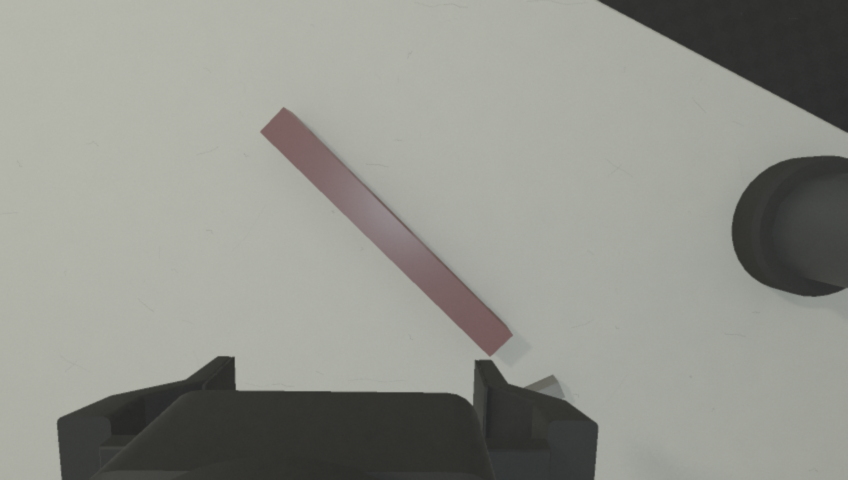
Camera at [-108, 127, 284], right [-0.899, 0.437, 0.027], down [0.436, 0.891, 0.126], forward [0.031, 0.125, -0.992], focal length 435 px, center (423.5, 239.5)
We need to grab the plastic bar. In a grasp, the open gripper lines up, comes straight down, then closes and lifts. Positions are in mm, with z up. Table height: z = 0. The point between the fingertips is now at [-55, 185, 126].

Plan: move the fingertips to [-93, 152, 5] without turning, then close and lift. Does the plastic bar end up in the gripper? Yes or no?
Yes

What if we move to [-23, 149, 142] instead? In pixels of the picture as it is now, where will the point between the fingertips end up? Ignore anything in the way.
[213, 356]

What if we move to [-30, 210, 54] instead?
[352, 382]
